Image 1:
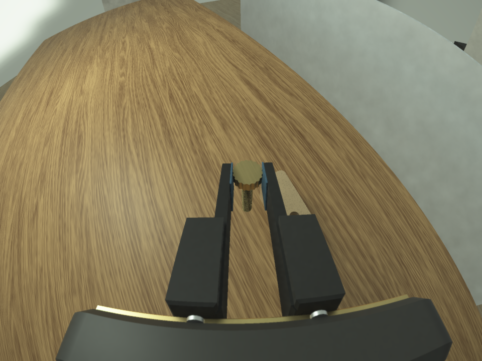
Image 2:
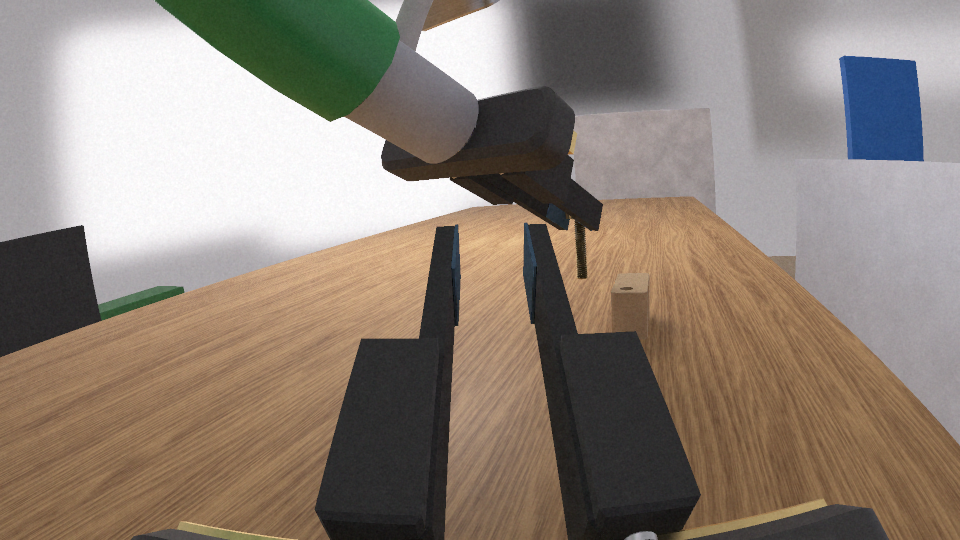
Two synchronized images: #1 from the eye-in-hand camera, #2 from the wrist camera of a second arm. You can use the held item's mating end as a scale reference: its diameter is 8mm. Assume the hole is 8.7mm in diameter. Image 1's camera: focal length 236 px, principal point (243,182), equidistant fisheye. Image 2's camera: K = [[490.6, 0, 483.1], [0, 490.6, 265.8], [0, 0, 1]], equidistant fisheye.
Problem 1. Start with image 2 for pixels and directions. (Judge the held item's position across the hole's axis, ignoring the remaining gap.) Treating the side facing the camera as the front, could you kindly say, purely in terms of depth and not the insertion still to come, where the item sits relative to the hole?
Behind it
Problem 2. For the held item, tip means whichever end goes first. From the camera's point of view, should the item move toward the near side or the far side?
Toward the near side.
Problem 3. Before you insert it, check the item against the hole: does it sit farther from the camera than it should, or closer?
Farther
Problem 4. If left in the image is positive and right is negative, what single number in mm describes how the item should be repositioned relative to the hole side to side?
-30.1 mm
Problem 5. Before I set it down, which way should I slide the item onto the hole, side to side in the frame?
Right
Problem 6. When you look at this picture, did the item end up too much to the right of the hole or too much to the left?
left
